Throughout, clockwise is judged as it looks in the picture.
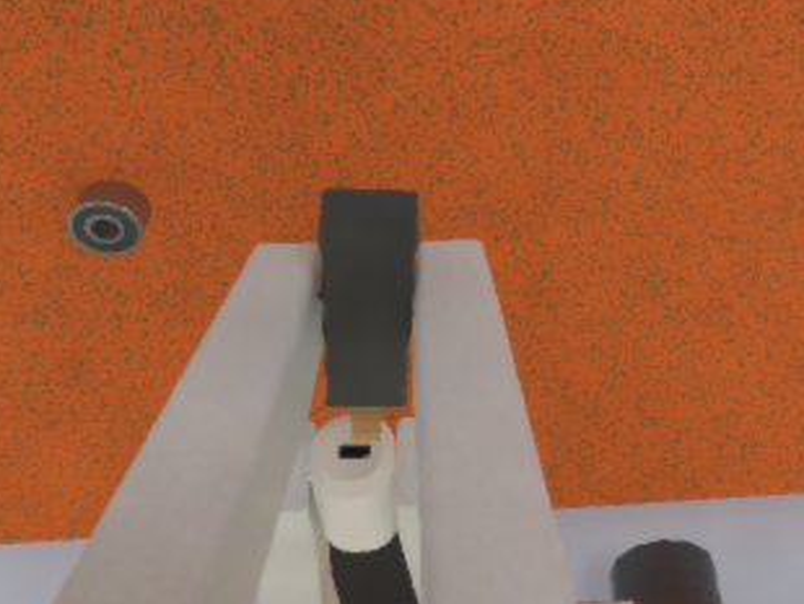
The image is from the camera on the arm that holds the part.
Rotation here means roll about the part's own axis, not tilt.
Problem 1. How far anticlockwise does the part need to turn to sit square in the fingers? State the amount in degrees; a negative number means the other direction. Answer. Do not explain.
0
